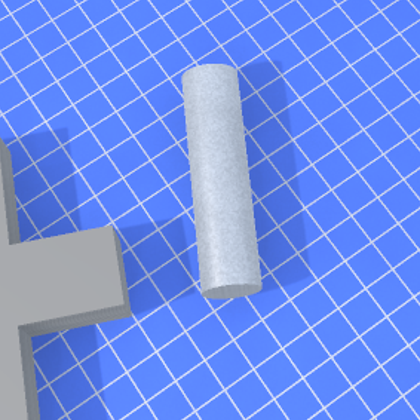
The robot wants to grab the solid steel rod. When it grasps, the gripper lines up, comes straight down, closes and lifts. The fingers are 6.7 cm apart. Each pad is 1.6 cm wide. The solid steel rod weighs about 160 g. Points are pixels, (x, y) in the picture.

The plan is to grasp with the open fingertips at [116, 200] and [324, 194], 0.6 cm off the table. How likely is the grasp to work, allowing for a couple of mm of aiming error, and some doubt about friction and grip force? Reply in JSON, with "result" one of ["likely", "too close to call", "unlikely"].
{"result": "likely"}
